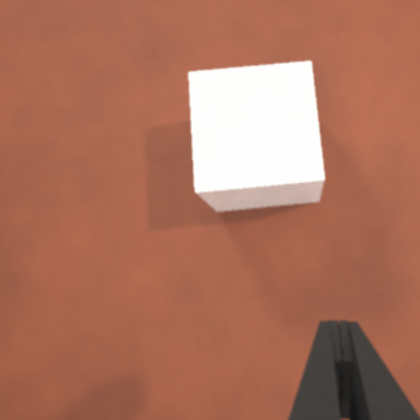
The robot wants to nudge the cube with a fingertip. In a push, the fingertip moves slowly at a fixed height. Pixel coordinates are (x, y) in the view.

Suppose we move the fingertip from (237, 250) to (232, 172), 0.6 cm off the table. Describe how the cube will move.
It slides, and turns clockwise by about 25° (seen from above).
